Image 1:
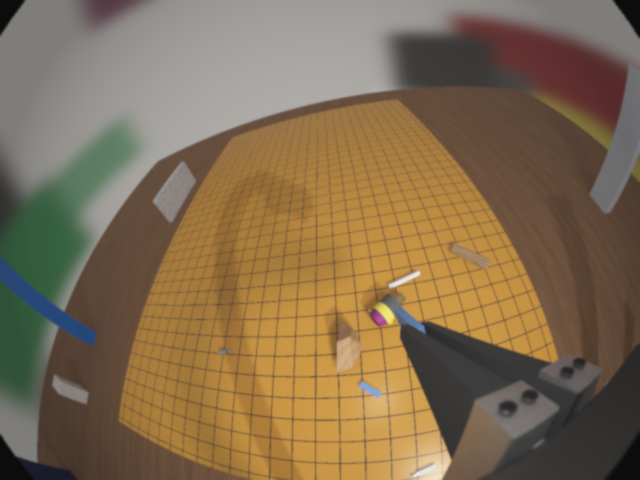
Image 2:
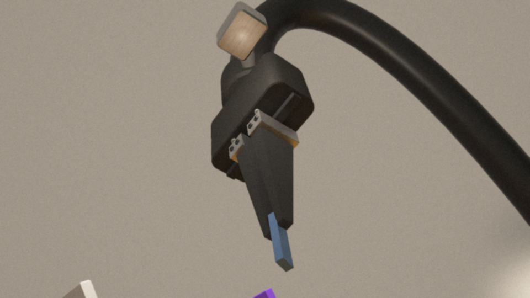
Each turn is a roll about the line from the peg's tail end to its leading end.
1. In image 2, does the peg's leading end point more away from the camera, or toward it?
toward
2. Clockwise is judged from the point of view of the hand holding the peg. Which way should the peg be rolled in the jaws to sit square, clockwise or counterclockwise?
clockwise
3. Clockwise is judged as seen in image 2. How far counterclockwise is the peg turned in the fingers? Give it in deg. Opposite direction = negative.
-18
